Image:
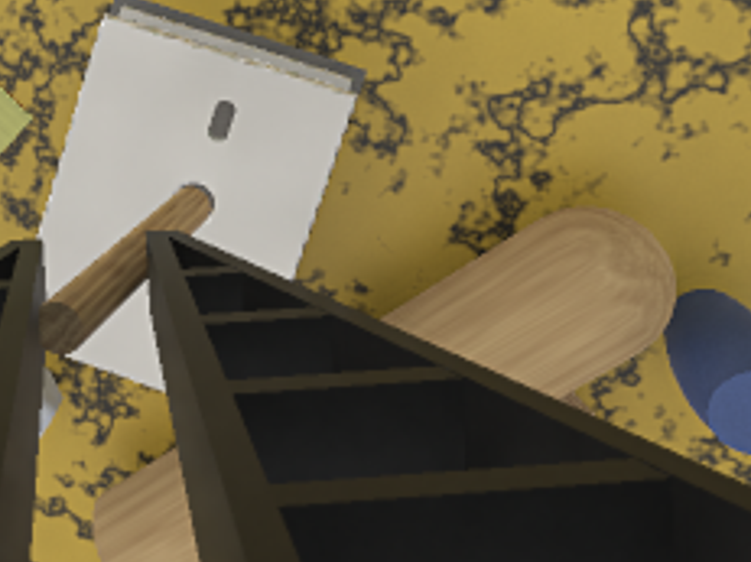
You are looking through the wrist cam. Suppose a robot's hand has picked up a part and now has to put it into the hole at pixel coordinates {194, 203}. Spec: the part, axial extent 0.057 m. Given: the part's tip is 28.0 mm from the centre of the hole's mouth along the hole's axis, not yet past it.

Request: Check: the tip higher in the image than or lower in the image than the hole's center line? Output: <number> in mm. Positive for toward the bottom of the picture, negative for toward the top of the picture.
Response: -7.0
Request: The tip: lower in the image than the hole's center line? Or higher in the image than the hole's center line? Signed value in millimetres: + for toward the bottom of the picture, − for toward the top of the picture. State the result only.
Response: -7.0
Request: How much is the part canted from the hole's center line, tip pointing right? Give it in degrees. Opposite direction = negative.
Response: 10
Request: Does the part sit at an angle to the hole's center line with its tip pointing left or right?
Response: right
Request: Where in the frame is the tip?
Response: (191, 206)
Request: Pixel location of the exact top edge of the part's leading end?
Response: (191, 187)
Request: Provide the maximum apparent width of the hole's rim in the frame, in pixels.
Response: 40 px
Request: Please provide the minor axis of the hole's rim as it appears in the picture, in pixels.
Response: 38 px
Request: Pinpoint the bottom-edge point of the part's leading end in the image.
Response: (191, 225)
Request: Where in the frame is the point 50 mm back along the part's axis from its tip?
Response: (79, 308)
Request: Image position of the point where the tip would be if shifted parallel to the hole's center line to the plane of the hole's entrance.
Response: (206, 169)
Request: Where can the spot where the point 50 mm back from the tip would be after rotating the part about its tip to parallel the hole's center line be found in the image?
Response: (149, 310)
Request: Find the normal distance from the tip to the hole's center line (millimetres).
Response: 7.3 mm
